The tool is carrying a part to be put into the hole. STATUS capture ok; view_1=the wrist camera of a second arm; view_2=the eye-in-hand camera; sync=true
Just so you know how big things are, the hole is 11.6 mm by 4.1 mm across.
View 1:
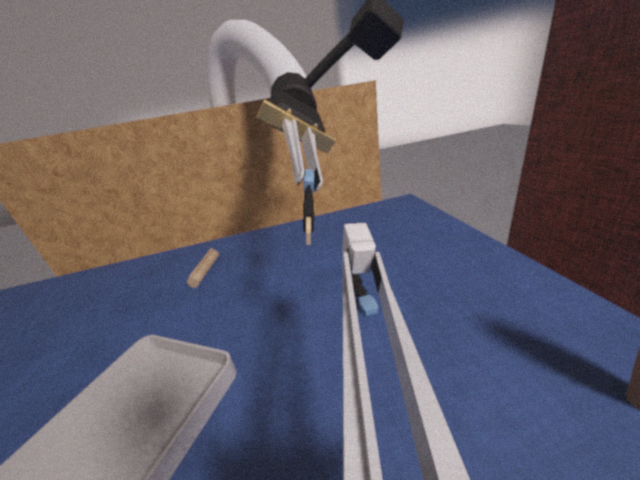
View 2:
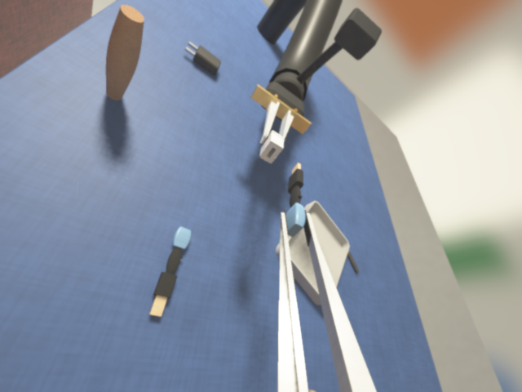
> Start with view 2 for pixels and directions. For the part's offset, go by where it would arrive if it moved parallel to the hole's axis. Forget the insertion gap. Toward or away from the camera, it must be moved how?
Toward the camera
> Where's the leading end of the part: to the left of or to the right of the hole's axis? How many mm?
Right, 25 mm
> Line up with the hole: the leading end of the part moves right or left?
Left
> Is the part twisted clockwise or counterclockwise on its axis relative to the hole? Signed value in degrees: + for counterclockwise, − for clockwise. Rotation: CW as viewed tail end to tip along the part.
1.8
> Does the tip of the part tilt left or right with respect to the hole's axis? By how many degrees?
Right, 3.0°
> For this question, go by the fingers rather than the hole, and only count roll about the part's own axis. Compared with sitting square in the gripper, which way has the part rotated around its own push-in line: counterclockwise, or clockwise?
It has rotated clockwise, by 28.8 degrees.
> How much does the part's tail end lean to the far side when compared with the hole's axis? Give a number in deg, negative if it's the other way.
-3.8
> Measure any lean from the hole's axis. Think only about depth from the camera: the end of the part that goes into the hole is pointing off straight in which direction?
Away from the camera
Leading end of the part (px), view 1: (308, 238)
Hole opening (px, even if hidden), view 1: (353, 237)
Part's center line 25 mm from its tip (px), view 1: (308, 216)
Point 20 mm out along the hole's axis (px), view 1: (347, 220)
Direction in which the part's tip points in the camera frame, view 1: [0.03, 0.63, -0.77]
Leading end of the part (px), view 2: (296, 166)
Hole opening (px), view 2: (271, 152)
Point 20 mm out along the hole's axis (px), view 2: (270, 164)
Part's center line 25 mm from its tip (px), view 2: (295, 180)
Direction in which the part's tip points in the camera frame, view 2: [0.14, -0.60, 0.79]
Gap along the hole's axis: 0 mm
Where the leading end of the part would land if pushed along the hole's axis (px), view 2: (296, 166)
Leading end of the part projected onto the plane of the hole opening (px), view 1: (308, 238)
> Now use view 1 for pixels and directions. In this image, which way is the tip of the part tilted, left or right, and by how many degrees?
Left, 4.8 degrees
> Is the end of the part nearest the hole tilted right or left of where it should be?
left
